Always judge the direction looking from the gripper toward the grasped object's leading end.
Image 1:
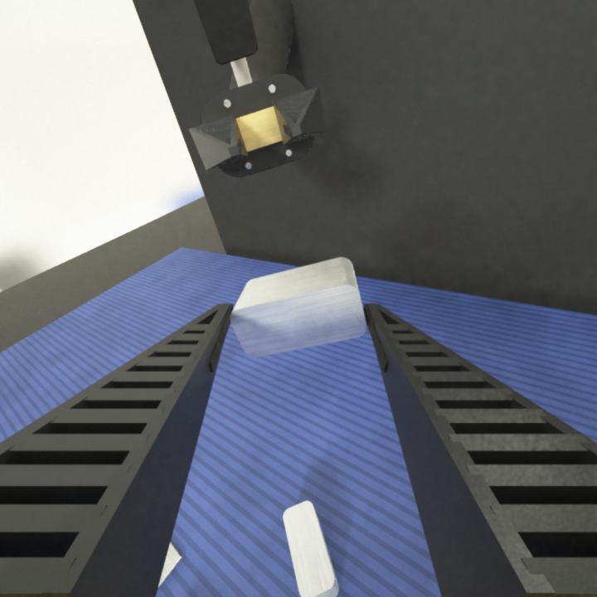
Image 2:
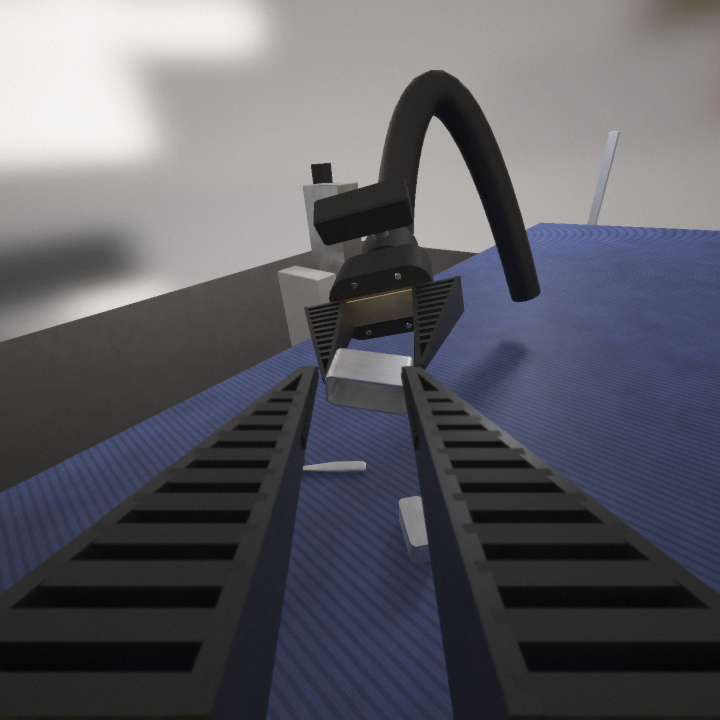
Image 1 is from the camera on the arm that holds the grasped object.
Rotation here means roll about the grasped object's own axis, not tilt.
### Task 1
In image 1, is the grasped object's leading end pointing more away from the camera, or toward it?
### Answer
away
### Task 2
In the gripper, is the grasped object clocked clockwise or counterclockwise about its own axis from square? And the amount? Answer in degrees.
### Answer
counterclockwise, 17 degrees
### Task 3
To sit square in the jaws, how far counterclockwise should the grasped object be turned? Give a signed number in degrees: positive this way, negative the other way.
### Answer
-17
